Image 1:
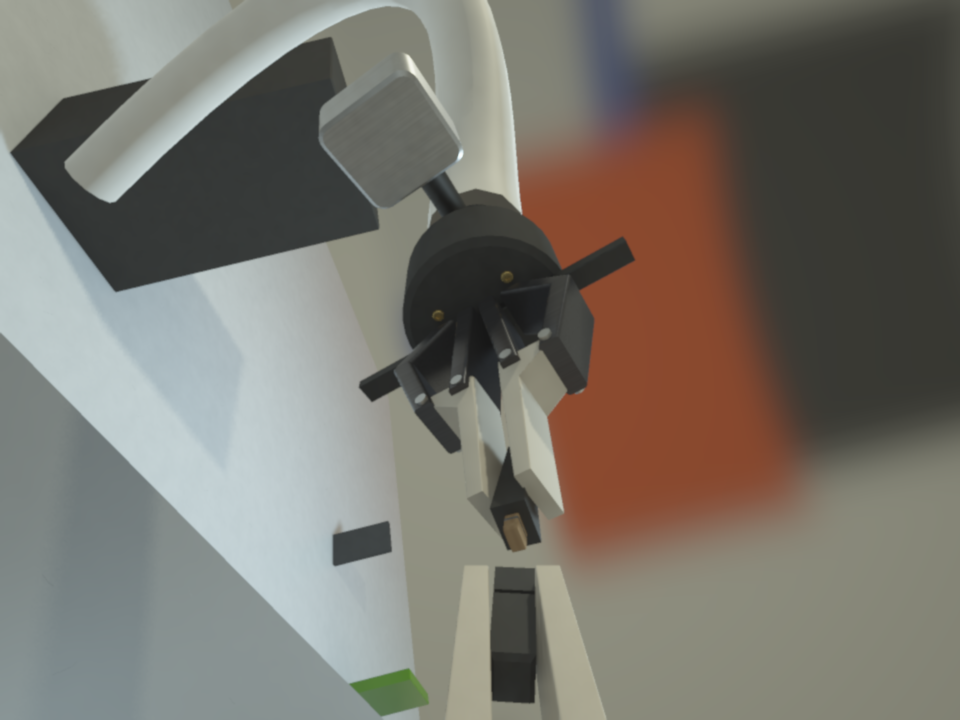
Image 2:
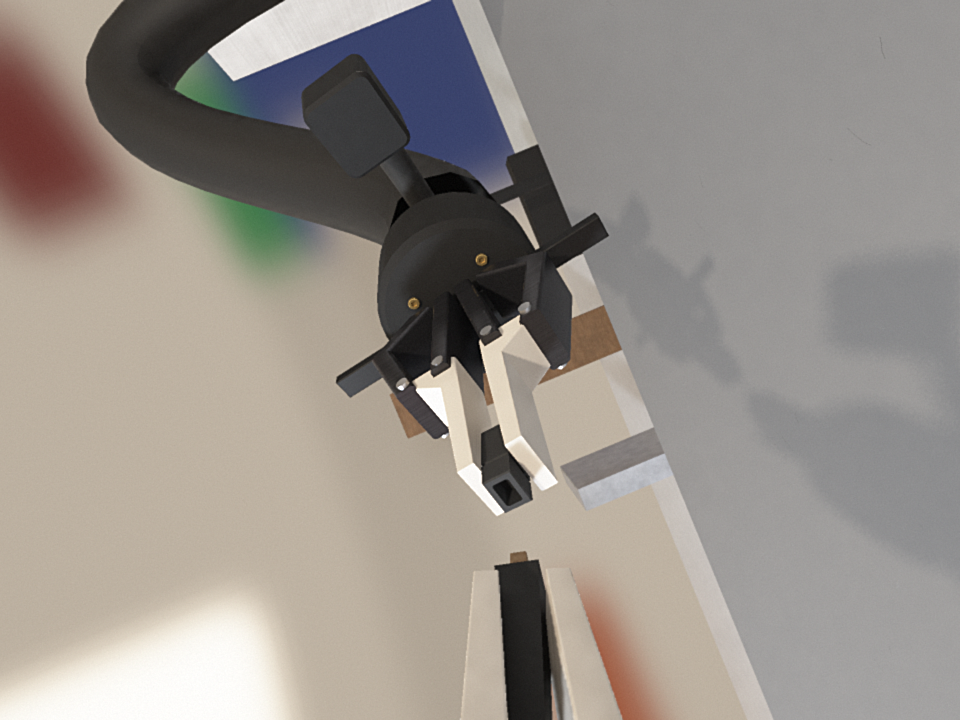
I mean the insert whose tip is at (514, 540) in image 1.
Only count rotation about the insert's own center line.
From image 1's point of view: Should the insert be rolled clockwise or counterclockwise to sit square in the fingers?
counterclockwise
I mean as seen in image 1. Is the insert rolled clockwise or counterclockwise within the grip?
clockwise
